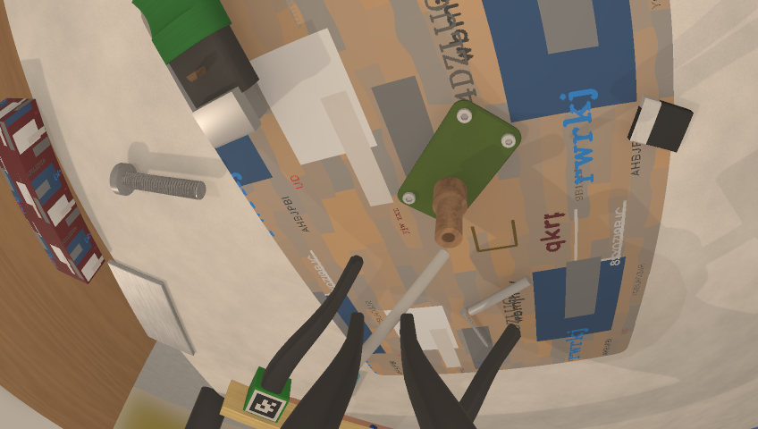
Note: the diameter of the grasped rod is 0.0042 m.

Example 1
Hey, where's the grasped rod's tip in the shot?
x=444, y=253
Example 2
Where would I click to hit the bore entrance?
x=448, y=238
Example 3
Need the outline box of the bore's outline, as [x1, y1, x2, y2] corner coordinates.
[442, 233, 455, 242]
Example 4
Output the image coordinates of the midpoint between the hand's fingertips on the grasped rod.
x=382, y=323
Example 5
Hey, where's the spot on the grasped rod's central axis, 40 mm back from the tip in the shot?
x=376, y=339
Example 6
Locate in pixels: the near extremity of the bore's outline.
x=448, y=233
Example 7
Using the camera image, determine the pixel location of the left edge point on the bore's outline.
x=442, y=237
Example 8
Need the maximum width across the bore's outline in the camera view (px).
13 px
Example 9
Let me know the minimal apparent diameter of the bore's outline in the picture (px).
9 px
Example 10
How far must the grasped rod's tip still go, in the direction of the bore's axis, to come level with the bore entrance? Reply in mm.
8.2 mm
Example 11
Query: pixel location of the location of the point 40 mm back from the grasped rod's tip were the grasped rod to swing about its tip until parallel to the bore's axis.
x=437, y=351
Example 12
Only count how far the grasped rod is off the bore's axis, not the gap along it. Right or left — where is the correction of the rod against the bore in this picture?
Right
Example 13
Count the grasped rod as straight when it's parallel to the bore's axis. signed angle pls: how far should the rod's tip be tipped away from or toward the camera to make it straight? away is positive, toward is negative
+9°
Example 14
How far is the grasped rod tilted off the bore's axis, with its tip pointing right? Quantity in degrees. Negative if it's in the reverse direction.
29
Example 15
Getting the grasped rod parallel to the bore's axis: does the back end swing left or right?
Right
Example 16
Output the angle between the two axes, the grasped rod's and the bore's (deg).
31°
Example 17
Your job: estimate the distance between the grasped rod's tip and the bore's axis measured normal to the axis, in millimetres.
1.2 mm
